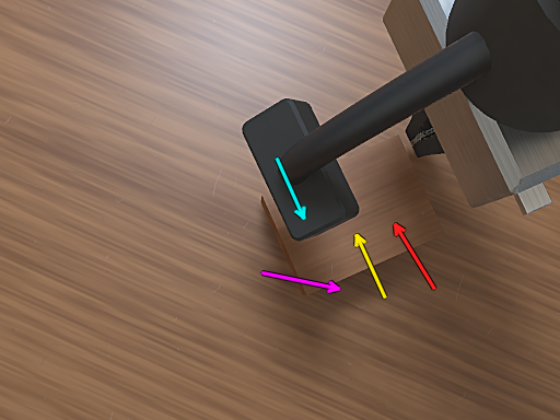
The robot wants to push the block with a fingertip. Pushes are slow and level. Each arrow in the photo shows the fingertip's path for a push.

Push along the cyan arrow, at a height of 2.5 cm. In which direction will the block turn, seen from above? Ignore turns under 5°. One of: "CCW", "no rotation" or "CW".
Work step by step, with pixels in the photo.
The push goes from [277, 159] to [303, 217].
In the photo, it goes mostly down.
The center of mass is at [348, 217].
The push's line passes left of the center of mass.
Pushing down, left of the center of mass, turns it counterclockwise.
Answer: CCW
